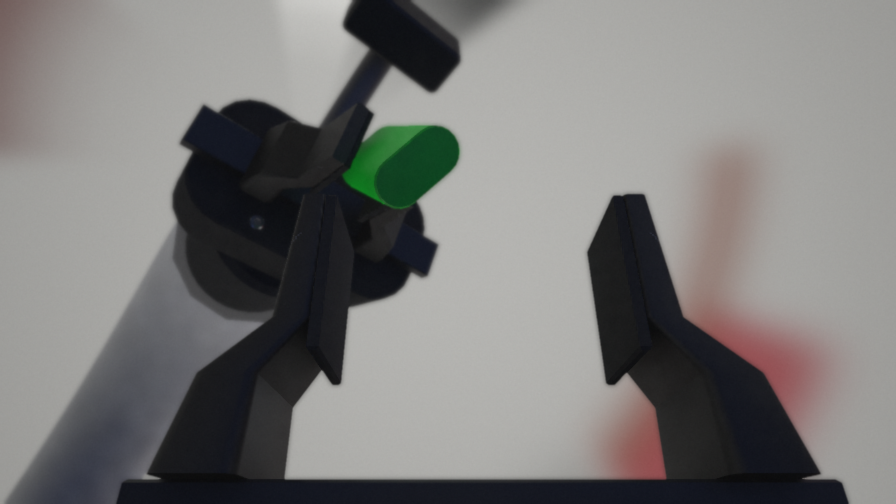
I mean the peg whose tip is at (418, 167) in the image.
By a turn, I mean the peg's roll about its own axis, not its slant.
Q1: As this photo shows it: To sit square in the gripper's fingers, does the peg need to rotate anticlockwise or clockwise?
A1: anticlockwise

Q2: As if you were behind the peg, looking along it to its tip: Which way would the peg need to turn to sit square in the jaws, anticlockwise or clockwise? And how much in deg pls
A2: clockwise, 19 degrees
